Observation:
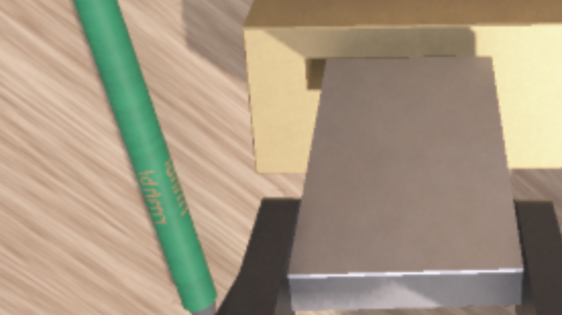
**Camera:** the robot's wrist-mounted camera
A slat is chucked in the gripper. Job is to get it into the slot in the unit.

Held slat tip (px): (409, 71)
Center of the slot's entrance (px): (387, 72)
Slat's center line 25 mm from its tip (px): (408, 151)
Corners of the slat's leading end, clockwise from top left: (326, 58), (491, 55), (491, 83), (328, 86)
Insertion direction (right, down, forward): [-0.02, -0.37, 0.93]
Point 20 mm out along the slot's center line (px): (383, 129)
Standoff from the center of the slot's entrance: 0.0042 m
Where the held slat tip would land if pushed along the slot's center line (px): (410, 60)
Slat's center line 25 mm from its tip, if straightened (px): (407, 145)
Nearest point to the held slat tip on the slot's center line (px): (386, 83)
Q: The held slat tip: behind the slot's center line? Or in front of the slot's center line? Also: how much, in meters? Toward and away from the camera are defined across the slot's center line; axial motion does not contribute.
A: 0.0027 m in front
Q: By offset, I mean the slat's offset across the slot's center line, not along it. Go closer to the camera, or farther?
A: Farther.
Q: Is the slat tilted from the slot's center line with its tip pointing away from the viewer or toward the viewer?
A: Toward
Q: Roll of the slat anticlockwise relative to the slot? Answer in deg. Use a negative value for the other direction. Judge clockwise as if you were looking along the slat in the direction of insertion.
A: 0.2
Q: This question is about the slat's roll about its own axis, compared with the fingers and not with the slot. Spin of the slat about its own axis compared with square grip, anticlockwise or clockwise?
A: Anticlockwise
